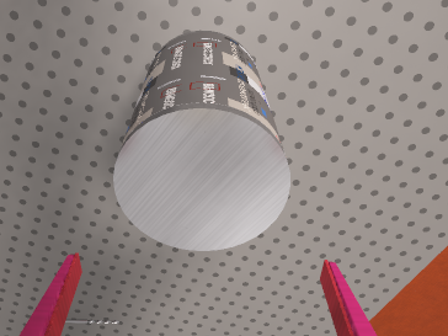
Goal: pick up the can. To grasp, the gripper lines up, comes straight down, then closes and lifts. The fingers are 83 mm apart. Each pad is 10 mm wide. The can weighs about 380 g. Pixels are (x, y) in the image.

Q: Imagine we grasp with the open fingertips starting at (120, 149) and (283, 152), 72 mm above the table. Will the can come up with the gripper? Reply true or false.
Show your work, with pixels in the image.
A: Way in: clear.
The fingers overlap it by 38 mm from their tips.
Width at the pads: 73 mm
Once gripped, the pads press on it head-on.
Weight: about 380 g
Center of mass: (201, 125), 5 mm horizontally from the middle of where it's gripped
The pads can hold that.
Answer: true
